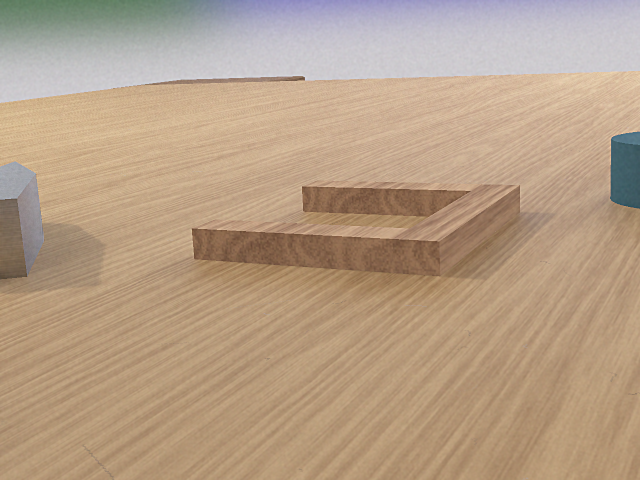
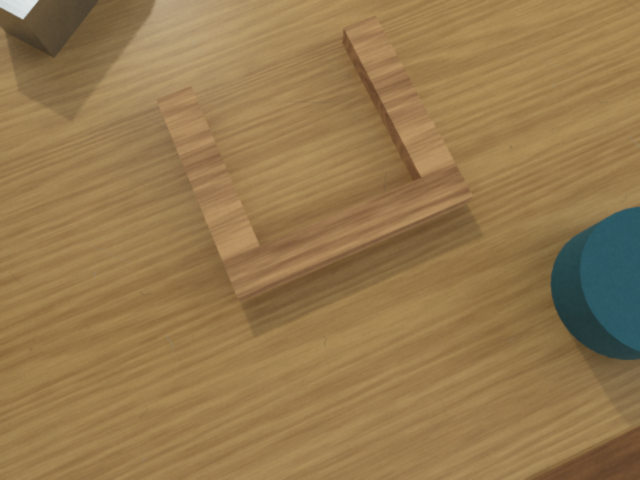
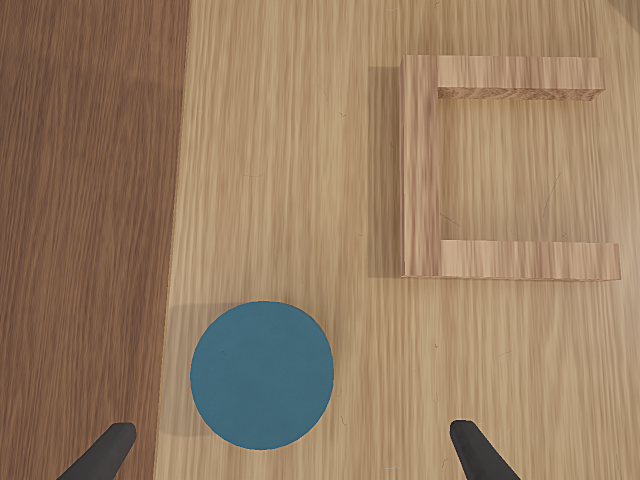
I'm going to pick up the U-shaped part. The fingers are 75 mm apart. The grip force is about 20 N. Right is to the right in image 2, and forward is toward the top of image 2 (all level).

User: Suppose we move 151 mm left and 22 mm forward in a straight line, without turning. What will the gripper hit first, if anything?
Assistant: Nothing
